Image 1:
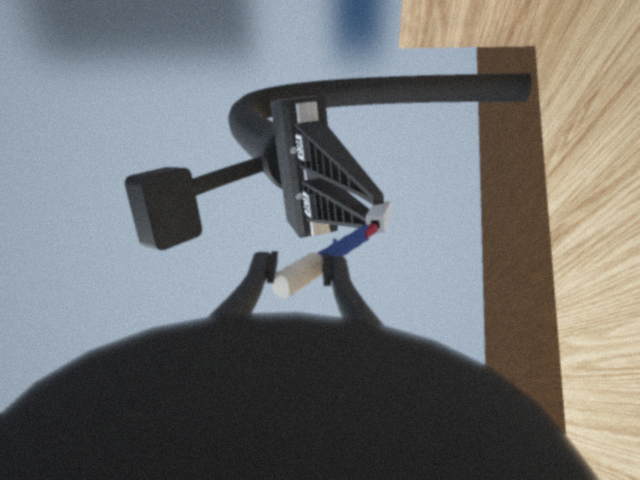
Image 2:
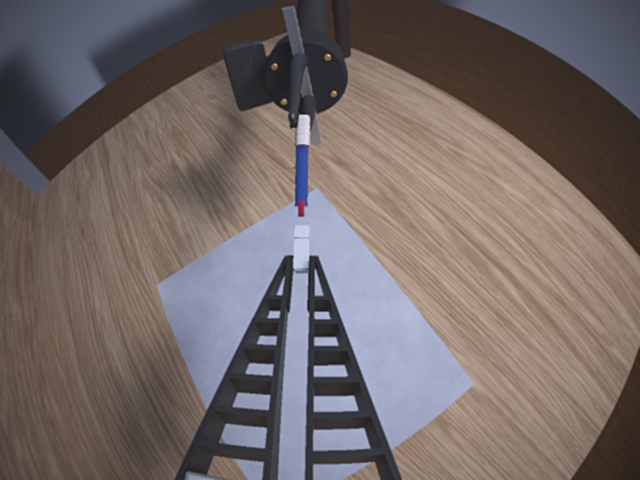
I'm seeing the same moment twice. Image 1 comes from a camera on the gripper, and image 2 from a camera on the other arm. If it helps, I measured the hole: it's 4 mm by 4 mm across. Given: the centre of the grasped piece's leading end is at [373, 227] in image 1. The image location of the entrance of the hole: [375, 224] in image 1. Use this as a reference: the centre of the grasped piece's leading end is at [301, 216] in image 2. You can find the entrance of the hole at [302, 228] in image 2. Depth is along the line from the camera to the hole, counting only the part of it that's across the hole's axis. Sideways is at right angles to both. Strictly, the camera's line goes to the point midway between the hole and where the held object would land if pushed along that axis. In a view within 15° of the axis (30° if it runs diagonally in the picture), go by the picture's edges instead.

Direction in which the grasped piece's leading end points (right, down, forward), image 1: [0.59, -0.33, 0.74]
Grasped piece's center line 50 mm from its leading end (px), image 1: [297, 275]
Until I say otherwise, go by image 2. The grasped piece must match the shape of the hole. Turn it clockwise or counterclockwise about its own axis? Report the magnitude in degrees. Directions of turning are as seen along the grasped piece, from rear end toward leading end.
Unclear from this view: probably between 20° clockwise and 10° counterclockwise. A closer look or another angle would help.
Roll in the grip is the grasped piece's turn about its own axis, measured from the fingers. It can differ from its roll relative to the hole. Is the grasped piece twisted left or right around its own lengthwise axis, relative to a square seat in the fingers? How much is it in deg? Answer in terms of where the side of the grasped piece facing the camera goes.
Hard to tell from this view: somewhere between 1° left and 28° right. I'd look again from closer, or from another side.
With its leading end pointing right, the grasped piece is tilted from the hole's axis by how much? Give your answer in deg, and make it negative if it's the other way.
1
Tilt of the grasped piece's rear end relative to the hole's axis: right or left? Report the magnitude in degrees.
Left, 1°
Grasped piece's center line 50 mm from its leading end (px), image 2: [302, 130]
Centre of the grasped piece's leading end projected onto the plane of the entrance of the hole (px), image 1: [376, 222]
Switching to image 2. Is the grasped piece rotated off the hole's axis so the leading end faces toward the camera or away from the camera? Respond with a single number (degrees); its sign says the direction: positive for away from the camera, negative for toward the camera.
20
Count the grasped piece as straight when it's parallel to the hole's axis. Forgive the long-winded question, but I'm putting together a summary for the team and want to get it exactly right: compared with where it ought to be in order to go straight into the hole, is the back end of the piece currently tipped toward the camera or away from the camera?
Toward
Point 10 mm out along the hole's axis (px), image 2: [302, 211]
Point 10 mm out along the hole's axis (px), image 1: [371, 232]
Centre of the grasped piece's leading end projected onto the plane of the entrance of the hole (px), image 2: [300, 228]
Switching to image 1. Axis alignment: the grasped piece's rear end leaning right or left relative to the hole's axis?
Left
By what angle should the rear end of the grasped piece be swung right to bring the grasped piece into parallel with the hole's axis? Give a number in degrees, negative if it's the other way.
17
